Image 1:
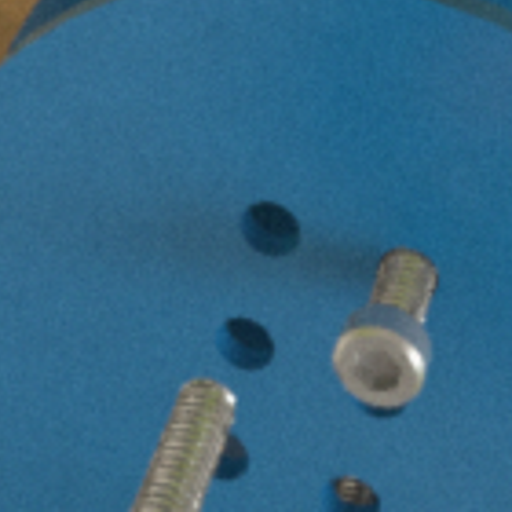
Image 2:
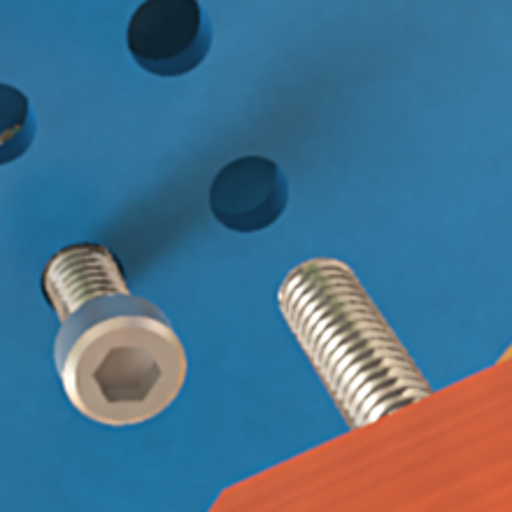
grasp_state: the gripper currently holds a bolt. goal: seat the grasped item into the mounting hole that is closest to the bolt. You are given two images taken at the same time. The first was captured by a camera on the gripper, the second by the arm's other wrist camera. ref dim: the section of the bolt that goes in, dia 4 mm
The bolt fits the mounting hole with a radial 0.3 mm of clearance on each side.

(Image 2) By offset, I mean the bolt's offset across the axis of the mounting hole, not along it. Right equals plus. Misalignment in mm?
-1 mm
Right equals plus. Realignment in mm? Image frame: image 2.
1 mm
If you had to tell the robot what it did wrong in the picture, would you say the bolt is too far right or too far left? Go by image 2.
I'd say it's too far left.
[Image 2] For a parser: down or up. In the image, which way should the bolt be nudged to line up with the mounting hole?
down
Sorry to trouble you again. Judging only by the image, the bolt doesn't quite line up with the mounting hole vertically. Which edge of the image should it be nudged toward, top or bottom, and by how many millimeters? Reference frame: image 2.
Bottom, 2 mm
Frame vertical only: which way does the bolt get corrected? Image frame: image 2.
Toward the bottom
